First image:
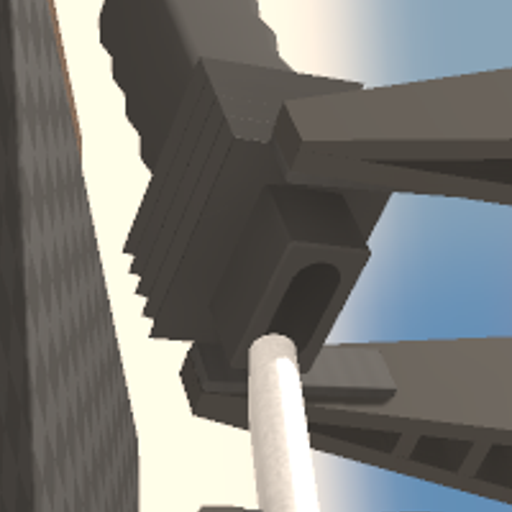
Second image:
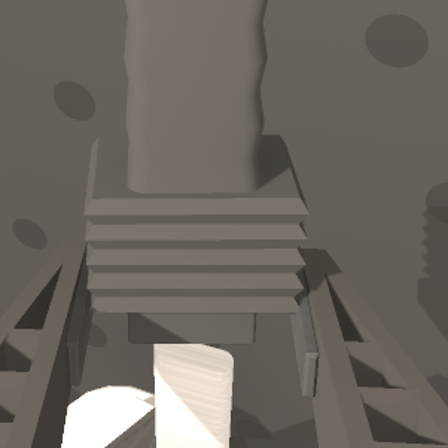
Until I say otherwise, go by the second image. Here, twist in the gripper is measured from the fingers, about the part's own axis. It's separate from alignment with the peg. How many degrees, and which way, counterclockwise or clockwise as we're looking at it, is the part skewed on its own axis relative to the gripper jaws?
3 degrees counterclockwise

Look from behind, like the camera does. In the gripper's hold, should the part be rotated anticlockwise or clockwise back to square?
It should be rotated clockwise by 3 degrees.

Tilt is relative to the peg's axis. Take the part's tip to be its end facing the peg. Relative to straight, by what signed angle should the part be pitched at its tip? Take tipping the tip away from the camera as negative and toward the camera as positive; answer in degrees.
-11°

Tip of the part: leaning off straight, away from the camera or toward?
Toward

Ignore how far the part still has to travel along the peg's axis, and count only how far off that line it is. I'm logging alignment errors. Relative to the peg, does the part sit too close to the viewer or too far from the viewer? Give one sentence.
It sits too close to the viewer.

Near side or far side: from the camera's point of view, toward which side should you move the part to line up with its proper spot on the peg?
Far side

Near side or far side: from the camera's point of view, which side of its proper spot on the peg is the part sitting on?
Near side

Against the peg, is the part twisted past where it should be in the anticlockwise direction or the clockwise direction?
anticlockwise

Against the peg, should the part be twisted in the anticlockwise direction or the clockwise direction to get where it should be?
clockwise

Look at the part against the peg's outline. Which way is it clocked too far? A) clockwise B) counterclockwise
B
